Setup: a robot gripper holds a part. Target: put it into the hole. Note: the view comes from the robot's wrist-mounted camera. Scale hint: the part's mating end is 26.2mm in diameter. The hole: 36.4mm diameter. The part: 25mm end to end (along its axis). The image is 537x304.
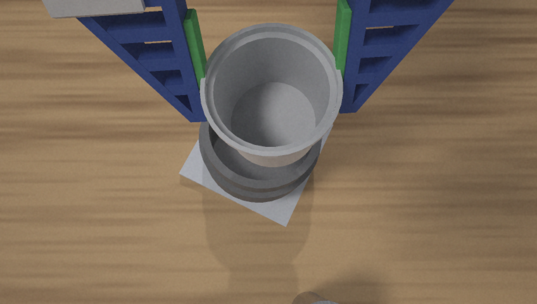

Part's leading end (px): (273, 122)
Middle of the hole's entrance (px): (262, 127)
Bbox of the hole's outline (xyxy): [209, 78, 314, 180]
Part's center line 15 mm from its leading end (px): (271, 103)
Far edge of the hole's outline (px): (273, 80)
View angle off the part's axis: 18°
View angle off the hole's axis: 18°
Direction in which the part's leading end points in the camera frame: [0.03, 0.22, 0.98]
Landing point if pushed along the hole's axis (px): (268, 139)
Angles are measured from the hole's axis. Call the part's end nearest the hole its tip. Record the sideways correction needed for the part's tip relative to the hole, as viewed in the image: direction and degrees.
Left, 6°
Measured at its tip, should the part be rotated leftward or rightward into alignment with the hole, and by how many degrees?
Leftward, 6°
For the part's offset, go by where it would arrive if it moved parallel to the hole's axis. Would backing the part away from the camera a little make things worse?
No
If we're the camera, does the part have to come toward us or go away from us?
away from us
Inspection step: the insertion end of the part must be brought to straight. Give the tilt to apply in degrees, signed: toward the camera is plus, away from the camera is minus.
2°
